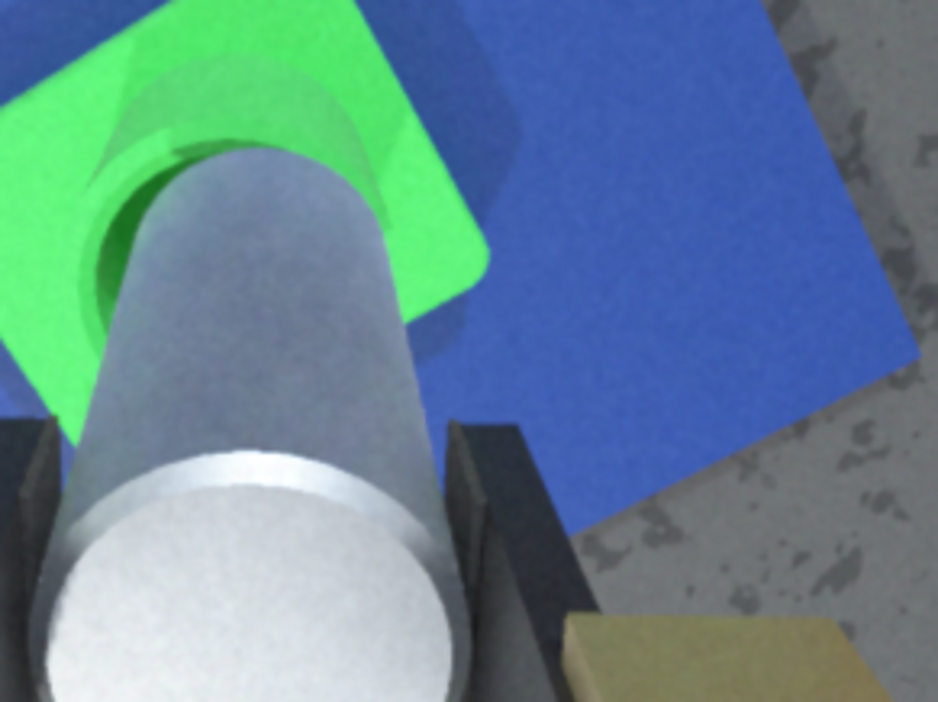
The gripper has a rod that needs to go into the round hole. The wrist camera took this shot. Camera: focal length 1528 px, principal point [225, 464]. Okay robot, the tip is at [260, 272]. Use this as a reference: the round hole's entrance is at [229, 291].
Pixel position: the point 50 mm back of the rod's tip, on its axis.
[255, 443]

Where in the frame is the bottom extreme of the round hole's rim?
[229, 419]

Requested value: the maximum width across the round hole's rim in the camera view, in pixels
273 px

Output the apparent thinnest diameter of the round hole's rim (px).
262 px

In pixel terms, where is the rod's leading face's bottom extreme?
[259, 379]

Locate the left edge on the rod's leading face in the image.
[144, 271]

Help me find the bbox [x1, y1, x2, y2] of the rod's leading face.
[144, 158, 375, 378]

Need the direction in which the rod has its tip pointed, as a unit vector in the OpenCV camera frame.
[0.03, -0.43, 0.90]

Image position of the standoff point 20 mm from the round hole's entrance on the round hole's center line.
[227, 338]

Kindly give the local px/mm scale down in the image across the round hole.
7.6

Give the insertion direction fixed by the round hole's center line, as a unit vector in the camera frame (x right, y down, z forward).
[0.02, -0.38, 0.93]

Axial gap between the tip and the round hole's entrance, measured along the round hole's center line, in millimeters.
9.2 mm

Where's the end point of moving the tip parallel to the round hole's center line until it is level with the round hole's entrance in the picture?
[259, 253]

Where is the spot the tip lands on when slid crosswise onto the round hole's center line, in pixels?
[228, 312]

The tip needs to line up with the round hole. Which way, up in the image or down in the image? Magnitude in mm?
down, 5.0 mm

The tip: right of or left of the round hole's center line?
right

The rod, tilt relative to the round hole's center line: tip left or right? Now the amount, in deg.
right, 1°

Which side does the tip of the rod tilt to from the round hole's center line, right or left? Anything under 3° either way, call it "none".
none

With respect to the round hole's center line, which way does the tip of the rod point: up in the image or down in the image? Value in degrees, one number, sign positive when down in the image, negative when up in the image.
-3

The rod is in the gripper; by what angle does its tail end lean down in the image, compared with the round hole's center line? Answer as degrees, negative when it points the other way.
3
